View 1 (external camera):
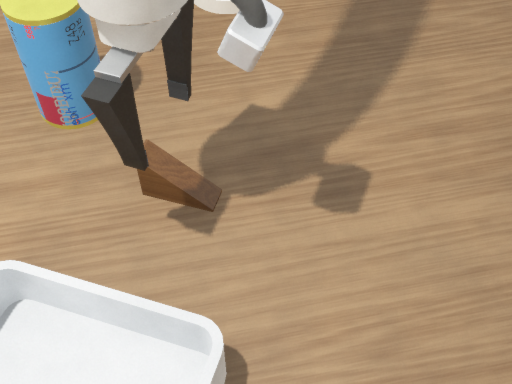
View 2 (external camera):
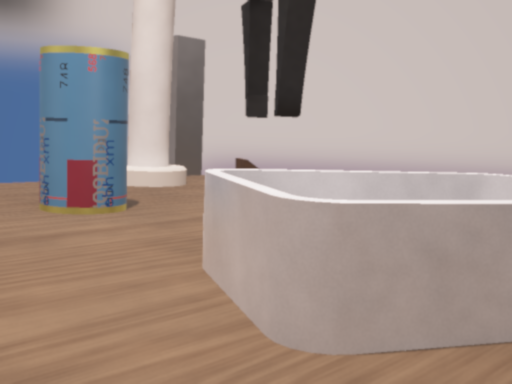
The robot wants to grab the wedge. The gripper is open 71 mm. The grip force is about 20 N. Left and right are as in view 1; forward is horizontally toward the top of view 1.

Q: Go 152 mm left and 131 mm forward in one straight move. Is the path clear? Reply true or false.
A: false
